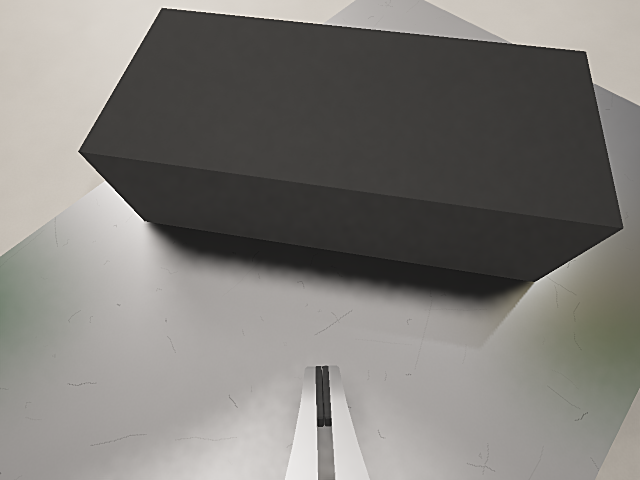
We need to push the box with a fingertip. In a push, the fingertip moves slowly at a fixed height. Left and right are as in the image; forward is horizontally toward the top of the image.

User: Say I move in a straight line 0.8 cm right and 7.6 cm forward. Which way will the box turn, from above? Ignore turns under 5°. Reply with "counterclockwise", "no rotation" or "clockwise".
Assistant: no rotation
